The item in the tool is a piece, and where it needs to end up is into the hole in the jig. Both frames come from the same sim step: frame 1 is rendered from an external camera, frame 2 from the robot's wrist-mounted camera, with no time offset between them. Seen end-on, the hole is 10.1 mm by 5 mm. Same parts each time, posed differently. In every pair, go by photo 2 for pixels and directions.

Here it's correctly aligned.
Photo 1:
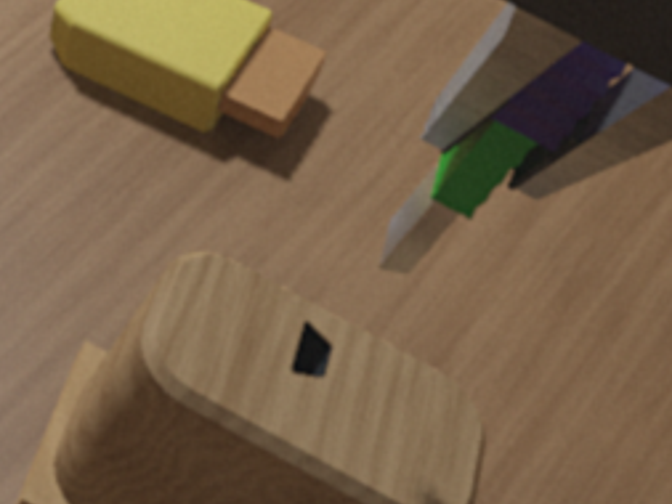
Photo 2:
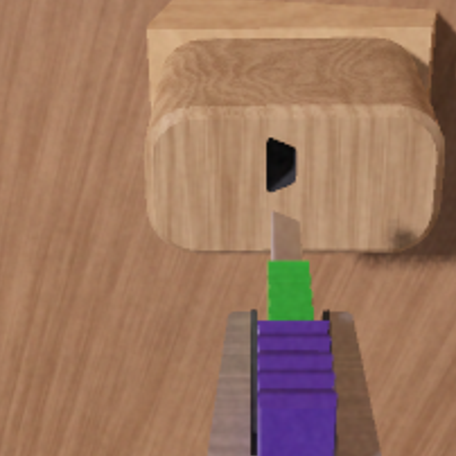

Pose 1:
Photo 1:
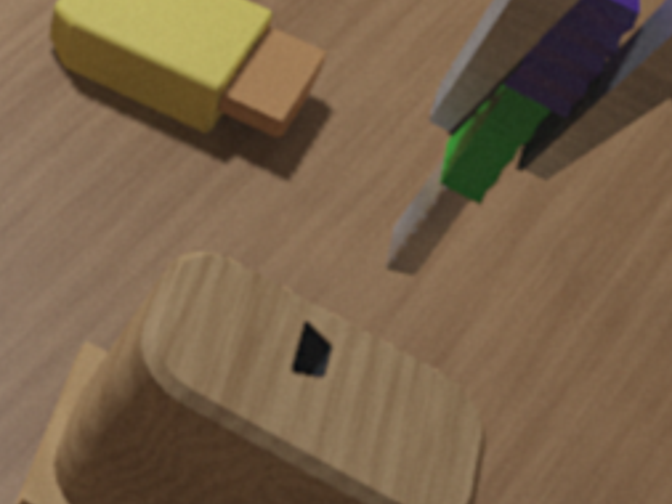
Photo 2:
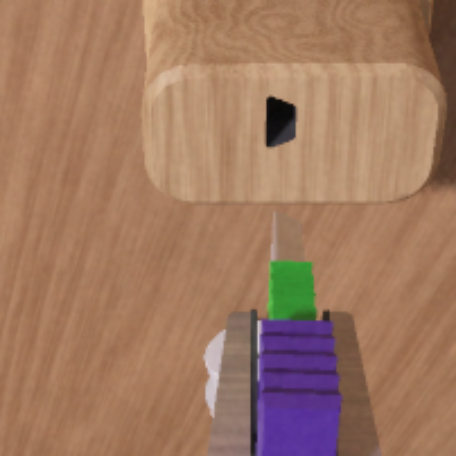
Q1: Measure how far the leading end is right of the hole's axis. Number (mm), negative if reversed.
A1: 0
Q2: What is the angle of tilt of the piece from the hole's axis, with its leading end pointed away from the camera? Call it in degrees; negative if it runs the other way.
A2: 9
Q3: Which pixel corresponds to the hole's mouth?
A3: (281, 122)
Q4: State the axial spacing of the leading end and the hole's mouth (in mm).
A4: 28 mm

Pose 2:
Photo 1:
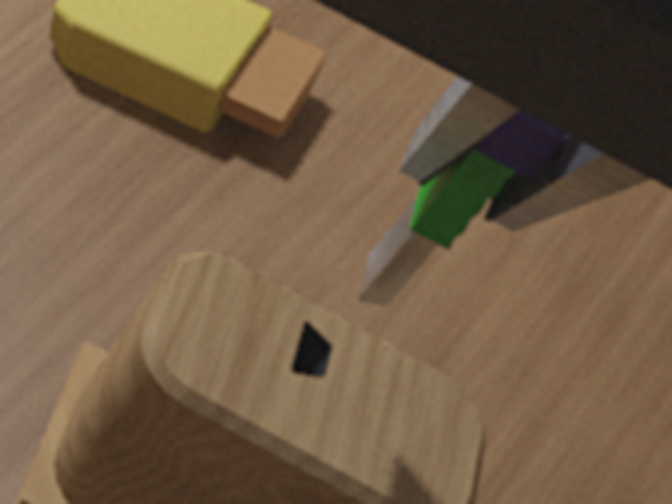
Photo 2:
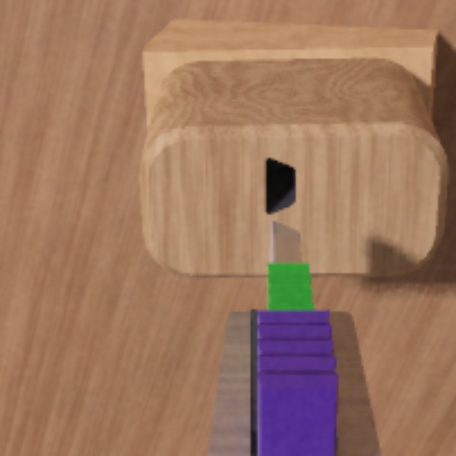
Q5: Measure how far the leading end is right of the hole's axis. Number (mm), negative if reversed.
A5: 0
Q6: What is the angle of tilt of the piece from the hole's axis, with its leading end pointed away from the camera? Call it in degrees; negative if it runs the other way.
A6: 3
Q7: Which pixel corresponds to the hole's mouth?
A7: (280, 186)
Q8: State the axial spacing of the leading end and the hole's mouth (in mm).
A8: 19 mm
